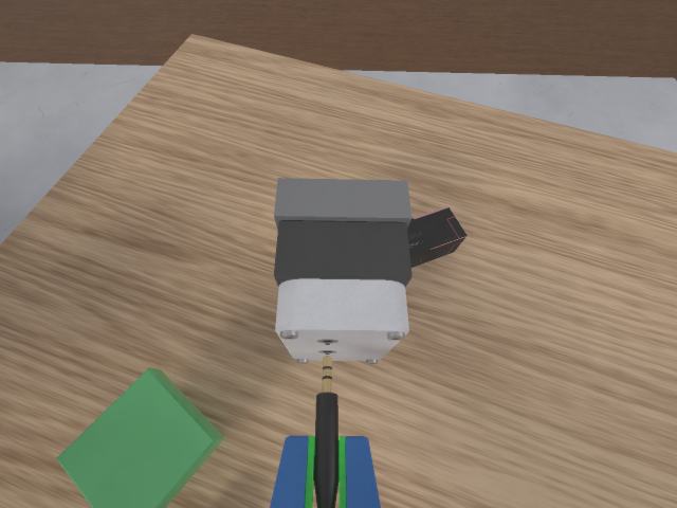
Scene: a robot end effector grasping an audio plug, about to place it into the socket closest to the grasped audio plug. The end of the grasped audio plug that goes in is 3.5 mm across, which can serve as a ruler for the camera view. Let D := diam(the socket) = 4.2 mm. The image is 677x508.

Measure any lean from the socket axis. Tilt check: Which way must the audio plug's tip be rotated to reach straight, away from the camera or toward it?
The tip must be rotated 17° toward the camera.
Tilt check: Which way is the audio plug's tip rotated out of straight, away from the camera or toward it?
The tip is rotated 17° away from the camera.
